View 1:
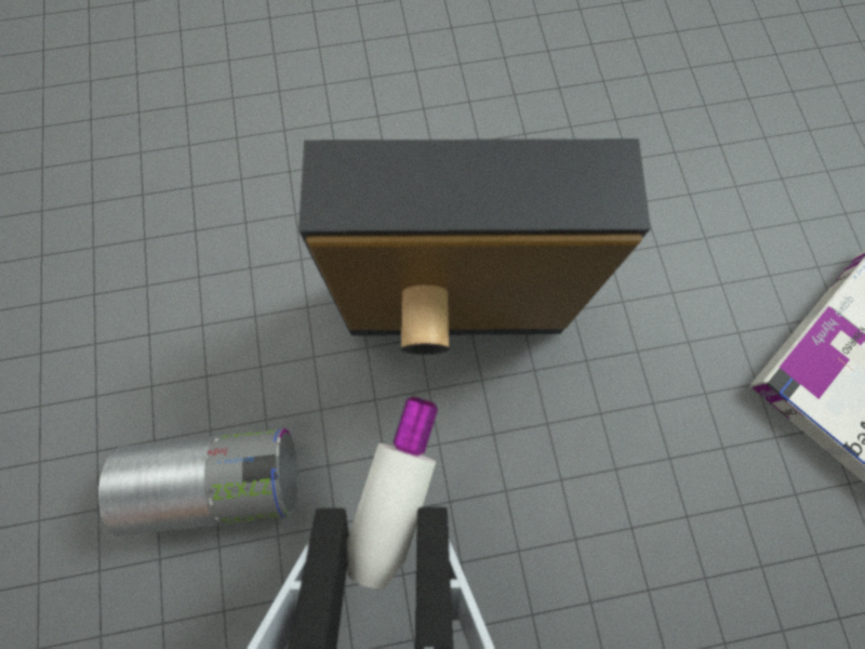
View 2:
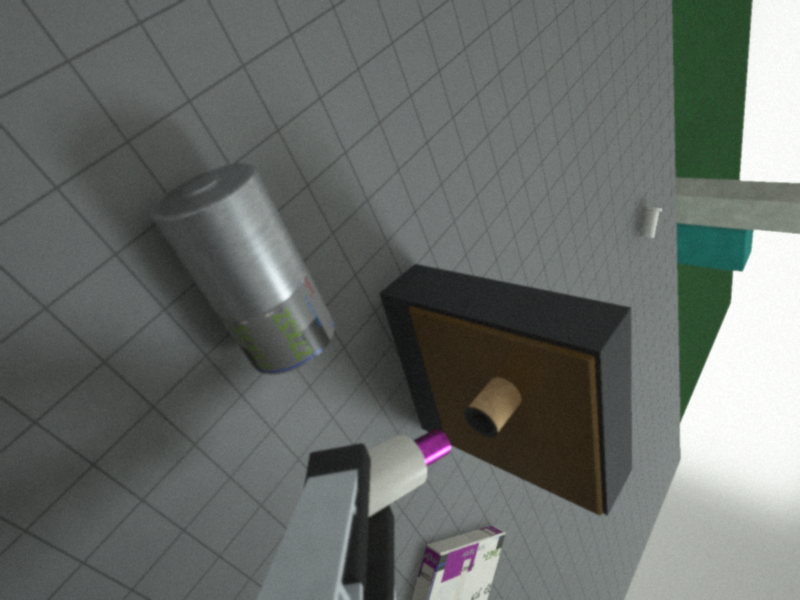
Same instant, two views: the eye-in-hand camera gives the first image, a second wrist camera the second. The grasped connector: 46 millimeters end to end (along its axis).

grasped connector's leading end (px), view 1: (423, 399)
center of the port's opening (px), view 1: (425, 349)
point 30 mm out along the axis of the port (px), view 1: (425, 471)
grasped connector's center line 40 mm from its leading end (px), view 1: (374, 555)
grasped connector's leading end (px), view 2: (443, 440)
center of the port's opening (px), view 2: (480, 422)
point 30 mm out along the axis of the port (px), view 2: (422, 493)
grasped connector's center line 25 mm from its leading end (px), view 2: (379, 476)
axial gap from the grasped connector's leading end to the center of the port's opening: 12 mm
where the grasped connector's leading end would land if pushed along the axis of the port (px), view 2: (464, 414)
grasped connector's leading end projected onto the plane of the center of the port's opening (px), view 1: (423, 354)
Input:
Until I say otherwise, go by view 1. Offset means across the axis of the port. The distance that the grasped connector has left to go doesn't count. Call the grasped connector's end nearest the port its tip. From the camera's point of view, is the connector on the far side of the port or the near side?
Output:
The far side
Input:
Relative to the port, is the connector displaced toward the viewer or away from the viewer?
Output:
Away from the viewer
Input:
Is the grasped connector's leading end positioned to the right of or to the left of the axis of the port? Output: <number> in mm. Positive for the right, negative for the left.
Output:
0
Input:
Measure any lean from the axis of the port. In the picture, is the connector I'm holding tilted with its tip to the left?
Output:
No
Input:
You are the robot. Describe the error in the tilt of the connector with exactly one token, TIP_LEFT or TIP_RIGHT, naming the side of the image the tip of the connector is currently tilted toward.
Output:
TIP_RIGHT
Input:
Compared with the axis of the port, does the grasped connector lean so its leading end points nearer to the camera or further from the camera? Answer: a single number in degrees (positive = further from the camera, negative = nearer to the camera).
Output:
-8
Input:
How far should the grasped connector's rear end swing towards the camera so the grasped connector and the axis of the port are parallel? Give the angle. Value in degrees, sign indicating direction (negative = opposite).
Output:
8
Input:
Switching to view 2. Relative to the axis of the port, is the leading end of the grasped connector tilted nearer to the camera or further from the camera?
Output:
further
